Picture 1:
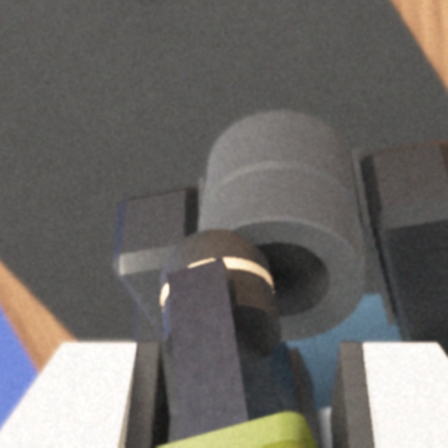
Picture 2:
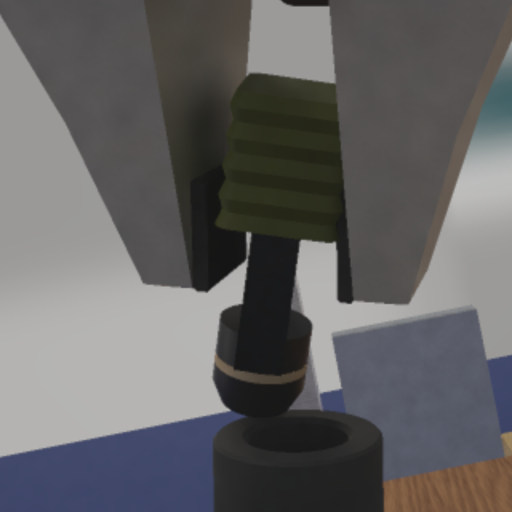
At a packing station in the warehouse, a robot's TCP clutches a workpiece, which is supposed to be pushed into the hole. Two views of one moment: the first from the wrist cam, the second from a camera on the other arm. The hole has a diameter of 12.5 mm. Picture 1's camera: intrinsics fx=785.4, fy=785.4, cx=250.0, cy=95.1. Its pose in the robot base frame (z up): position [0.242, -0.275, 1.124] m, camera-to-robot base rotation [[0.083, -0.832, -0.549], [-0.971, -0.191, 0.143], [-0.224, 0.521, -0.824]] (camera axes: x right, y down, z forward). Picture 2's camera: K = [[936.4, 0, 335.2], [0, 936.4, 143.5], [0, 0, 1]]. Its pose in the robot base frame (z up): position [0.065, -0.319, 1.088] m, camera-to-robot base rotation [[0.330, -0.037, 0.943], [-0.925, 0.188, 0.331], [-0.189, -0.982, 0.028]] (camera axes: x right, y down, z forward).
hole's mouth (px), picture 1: (278, 284)
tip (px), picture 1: (212, 255)
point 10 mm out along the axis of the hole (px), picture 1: (276, 351)
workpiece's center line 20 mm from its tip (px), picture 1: (235, 419)
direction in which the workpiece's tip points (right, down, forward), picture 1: [-0.15, -0.63, 0.76]
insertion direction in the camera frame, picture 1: [0.05, -0.53, 0.85]
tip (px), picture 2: (255, 400)
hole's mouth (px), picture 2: (297, 433)
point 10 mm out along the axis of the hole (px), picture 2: (296, 353)
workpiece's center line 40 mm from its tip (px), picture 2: (295, 104)
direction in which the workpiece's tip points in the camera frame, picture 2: [-0.14, 0.97, 0.19]
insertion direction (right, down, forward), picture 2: [0.01, 1.00, 0.01]
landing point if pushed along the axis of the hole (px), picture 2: (255, 414)
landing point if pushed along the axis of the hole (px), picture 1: (213, 244)
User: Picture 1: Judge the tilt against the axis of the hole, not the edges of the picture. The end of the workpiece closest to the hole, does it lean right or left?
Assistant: It leans left.
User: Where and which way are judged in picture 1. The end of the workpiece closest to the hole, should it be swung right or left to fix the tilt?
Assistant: It should be swung right.
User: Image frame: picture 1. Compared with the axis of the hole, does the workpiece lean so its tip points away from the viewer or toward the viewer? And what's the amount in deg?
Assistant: toward, 7°
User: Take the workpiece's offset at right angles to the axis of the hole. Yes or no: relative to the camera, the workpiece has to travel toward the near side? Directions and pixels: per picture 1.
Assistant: No
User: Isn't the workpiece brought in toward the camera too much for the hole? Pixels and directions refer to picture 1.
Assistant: Yes
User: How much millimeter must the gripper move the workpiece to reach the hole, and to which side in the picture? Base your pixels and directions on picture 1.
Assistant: 8 mm to the right
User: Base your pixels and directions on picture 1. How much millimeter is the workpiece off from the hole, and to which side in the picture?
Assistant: 8 mm to the left
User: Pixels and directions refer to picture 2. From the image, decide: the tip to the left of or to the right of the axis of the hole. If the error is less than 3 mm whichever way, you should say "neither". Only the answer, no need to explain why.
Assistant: left
